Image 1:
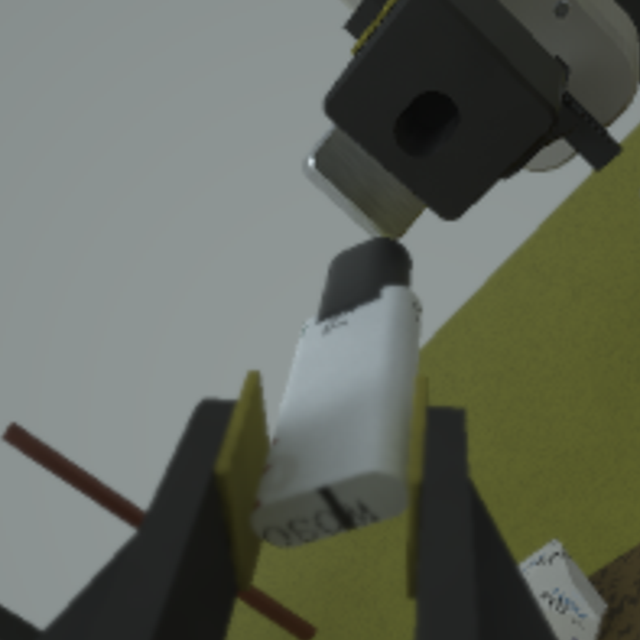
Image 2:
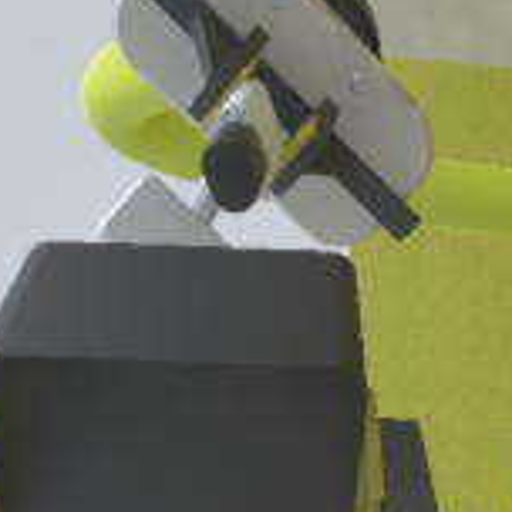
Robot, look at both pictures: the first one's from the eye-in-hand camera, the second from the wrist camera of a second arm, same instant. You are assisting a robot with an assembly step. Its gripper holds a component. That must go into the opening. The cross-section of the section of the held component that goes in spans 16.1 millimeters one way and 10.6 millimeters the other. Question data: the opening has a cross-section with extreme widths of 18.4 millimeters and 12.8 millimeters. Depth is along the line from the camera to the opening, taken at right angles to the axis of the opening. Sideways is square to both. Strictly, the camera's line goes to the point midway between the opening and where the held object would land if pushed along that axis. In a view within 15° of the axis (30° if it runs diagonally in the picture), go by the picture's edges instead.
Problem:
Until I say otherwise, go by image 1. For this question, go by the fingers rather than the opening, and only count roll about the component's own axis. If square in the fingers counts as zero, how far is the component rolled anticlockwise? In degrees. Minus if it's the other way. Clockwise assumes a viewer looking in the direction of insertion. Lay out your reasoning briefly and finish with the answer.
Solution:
Across its tip, its midline runs from (335, 281) to (407, 251)
Square in the fingers, that would run from (330, 265) to (410, 268)
So it's rolled about 26° anticlockwise
Final answer: 26
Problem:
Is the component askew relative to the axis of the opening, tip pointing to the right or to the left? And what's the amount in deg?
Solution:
Left, 7°
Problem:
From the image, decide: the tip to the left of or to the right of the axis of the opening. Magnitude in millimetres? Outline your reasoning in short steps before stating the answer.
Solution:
Tip at (370, 266), opening at (426, 125)
Gap along the axis ≈ 67.7 mm
Pushed straight in, it lands at (433, 121)
Its miss has a component of 5.2 px to the right
Scale that way ≈ 4.09 px/mm
Offset = 5.2 / 4.09 = 1.3 mm
Final answer: Right, 1.3 mm
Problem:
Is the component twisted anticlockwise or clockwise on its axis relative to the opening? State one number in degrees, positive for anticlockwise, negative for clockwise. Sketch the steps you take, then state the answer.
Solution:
Across its tip, its midline runs from (335, 281) to (407, 251)
Matched to the opening, that would run from (345, 293) to (396, 239)
So it's rolled about 24° clockwise
Final answer: -24
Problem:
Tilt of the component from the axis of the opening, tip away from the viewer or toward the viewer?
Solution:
Away
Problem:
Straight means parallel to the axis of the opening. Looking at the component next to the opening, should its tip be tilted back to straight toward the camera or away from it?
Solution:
Its tip should be tilted back toward the camera.
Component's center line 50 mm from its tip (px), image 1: (340, 441)
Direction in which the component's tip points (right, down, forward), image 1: [0.06, -0.64, 0.77]
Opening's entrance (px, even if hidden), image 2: (194, 345)
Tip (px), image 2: (229, 178)
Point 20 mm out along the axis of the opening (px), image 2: (205, 279)
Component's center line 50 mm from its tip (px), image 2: (255, 129)
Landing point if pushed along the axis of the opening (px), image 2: (198, 357)
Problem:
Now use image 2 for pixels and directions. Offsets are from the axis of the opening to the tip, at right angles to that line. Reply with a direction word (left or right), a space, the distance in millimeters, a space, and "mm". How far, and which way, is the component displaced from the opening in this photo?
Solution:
right 1.0 mm
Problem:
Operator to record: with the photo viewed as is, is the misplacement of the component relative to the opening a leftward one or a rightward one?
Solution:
Rightward
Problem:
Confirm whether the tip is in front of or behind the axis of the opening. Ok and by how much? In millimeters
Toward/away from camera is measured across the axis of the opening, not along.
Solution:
Behind, 2.0 mm
